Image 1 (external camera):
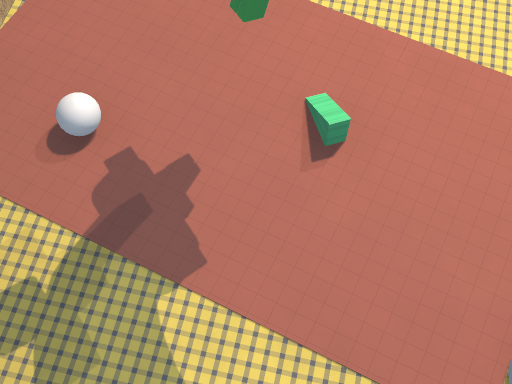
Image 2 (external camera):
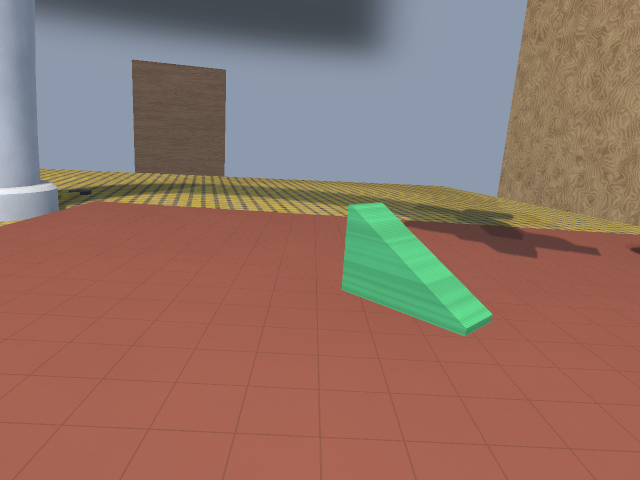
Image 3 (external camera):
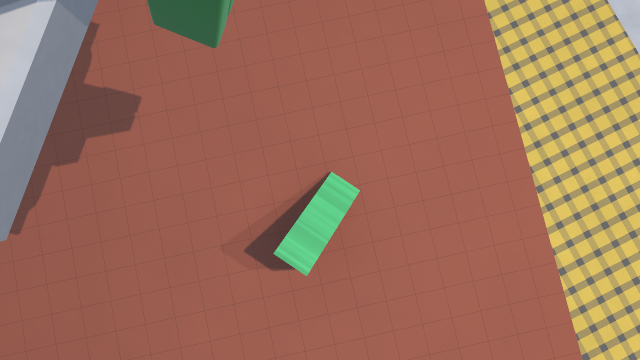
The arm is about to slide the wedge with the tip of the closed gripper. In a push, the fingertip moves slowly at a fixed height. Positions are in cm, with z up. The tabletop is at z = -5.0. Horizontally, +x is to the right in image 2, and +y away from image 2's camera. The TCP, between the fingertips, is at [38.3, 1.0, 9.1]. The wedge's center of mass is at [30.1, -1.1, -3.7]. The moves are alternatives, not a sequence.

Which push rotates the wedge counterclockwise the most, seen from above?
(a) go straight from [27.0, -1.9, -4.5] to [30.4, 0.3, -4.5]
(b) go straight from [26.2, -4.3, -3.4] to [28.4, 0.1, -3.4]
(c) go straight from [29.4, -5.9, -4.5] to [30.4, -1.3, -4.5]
(c)
